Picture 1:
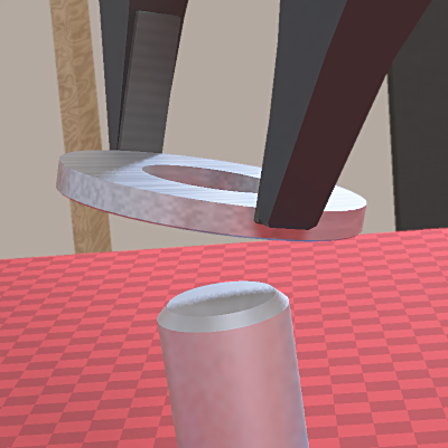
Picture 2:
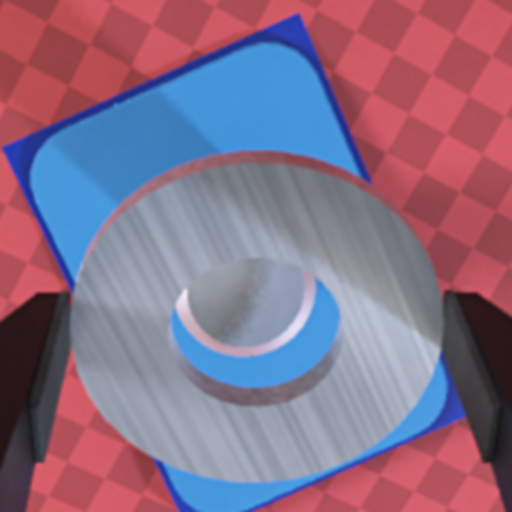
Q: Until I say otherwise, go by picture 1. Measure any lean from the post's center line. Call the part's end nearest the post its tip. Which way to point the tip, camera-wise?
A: Away from the camera.

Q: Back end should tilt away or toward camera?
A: toward

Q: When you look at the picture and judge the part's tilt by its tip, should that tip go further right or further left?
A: The tip should go further right.

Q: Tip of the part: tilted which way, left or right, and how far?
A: 16° to the left

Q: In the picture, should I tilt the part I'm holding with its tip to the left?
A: No
